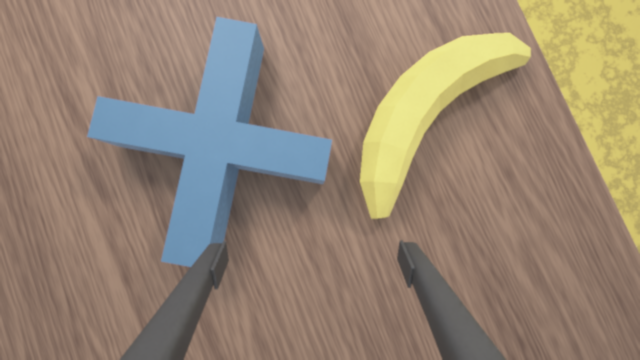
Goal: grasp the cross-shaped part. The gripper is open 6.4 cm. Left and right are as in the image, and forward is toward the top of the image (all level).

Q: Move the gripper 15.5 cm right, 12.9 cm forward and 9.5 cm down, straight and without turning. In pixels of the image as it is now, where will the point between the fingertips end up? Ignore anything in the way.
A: (523, 52)

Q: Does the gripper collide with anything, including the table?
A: Yes.
